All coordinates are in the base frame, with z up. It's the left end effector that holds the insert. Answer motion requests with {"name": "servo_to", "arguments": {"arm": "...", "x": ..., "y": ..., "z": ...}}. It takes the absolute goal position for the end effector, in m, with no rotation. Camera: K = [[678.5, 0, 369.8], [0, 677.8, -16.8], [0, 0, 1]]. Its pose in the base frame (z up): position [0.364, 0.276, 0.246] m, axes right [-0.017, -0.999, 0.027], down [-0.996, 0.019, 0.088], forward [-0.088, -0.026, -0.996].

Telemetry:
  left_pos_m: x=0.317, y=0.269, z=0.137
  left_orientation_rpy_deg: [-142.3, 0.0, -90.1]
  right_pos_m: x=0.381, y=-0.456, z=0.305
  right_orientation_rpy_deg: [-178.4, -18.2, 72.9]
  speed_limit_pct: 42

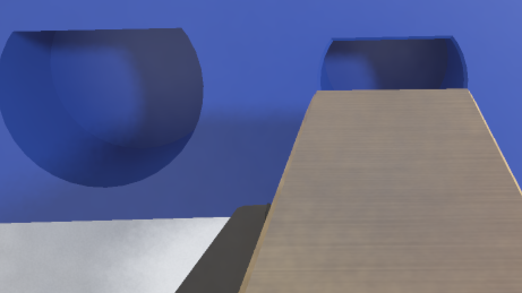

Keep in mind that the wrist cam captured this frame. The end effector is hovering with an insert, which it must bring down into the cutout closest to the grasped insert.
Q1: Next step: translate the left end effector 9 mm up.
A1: {"name": "servo_to", "arguments": {"arm": "left", "x": 0.317, "y": 0.269, "z": 0.146}}
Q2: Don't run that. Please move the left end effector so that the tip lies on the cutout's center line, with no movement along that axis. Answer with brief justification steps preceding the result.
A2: Now at x=0.317, y=0.269, z=0.137
Move by x=0.003, y=-0.003, z=0.000
x: 0.317 + 0.003 = 0.320
y: 0.269 - 0.003 = 0.266
z: 0.137 + 0.000 = 0.137
=> {"name": "servo_to", "arguments": {"arm": "left", "x": 0.320, "y": 0.266, "z": 0.137}}
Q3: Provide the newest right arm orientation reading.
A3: [-178.4, -18.2, 72.9]
